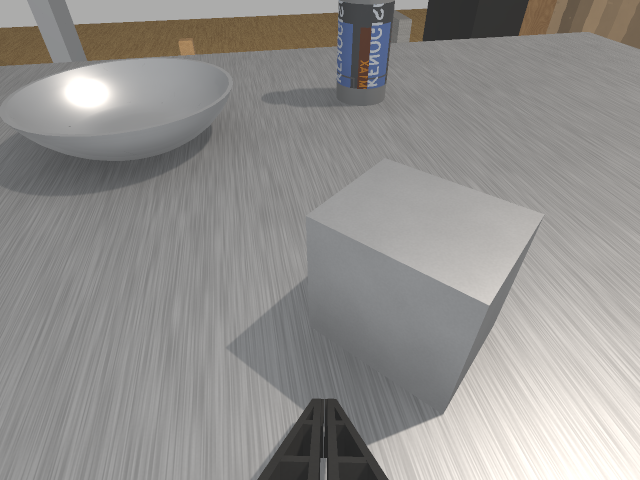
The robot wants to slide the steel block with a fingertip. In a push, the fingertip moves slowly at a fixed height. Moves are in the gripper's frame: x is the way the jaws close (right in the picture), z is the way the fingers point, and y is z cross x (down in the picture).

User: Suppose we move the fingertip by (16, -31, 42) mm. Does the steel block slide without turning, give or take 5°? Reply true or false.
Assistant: false

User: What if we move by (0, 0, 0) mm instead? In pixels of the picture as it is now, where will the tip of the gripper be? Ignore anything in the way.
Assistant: (323, 412)

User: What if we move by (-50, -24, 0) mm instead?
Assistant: (171, 339)

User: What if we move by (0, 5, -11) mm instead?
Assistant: (323, 448)
